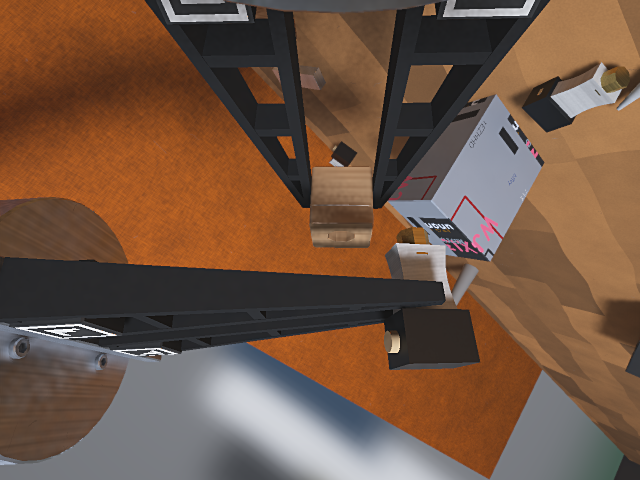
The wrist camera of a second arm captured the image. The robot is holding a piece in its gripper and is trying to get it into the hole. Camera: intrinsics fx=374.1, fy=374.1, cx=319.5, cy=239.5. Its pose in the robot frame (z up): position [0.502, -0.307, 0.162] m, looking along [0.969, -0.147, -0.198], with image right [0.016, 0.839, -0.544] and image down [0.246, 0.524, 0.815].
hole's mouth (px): (341, 236)
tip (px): (411, 233)
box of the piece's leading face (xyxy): [397, 227, 425, 239]
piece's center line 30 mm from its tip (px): (427, 329)
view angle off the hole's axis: 65.9 degrees
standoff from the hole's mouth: 7.5 mm
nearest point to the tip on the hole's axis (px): (340, 255)
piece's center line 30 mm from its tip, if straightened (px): (418, 330)
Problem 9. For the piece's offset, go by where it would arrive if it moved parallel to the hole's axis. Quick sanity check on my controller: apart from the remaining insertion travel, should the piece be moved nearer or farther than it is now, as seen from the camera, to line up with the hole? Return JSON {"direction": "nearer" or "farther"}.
{"direction": "farther"}
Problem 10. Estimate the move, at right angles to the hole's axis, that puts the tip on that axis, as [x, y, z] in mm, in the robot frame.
[20.8, -16.5, 13.9]
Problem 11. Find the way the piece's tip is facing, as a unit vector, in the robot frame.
[0.18, -0.57, -0.80]
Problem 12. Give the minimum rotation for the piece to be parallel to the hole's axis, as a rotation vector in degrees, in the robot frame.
[4, 1, 0]
